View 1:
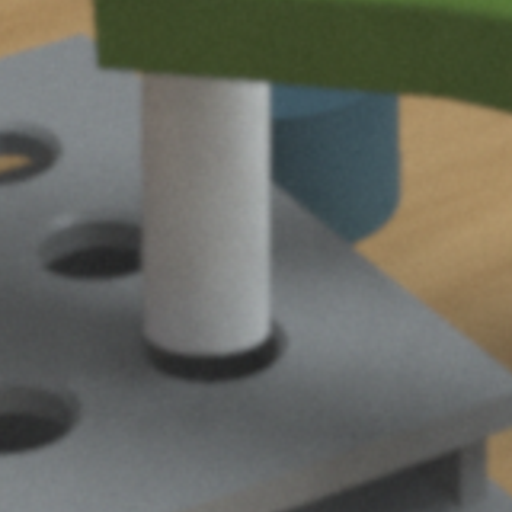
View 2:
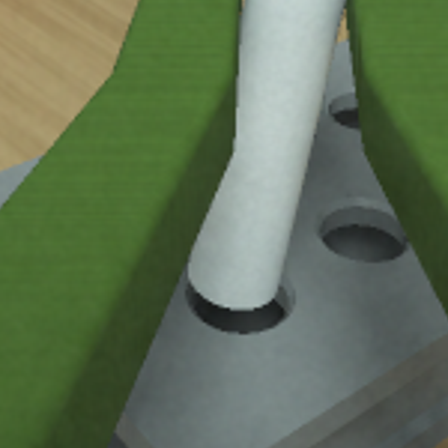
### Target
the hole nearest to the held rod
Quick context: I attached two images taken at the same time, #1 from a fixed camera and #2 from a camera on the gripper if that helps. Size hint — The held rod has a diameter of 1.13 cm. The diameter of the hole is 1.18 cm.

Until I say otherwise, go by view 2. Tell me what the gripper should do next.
Tilt the held rod's top 8 degrees left, pivoting on its tip. Shift the held rod 1.1 mm right. Then slide it straight in.
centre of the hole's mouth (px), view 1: (213, 343)
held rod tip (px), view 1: (206, 328)
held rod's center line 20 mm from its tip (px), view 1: (204, 121)
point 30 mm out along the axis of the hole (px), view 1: (201, 50)
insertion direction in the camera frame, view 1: [0.04, 0.89, 0.46]
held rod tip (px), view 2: (233, 275)
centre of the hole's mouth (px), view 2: (240, 293)
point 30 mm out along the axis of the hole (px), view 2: (255, 74)
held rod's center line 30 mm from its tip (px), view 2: (281, 60)
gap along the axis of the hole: 2.2 mm
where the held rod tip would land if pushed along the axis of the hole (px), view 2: (232, 291)
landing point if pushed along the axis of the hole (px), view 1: (207, 349)
